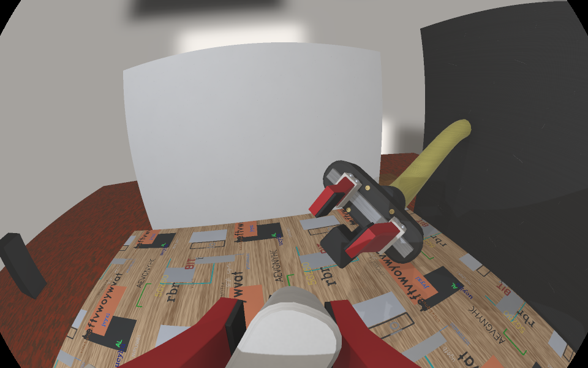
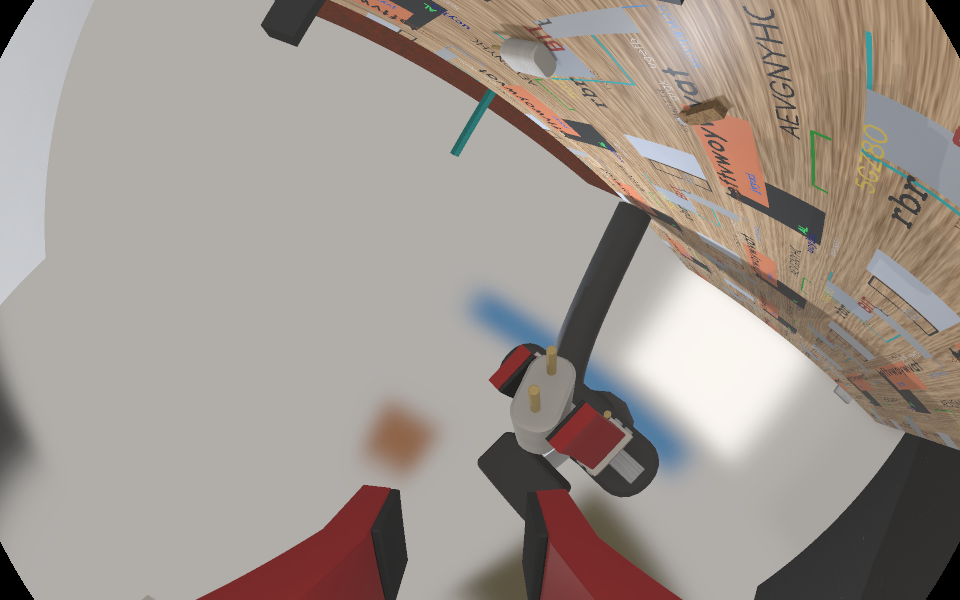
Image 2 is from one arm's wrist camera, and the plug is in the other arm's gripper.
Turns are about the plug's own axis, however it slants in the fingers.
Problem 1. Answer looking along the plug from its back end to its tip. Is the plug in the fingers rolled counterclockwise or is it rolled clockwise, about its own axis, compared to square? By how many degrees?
clockwise, 26 degrees
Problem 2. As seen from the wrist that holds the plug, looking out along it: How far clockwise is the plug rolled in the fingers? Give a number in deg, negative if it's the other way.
+26
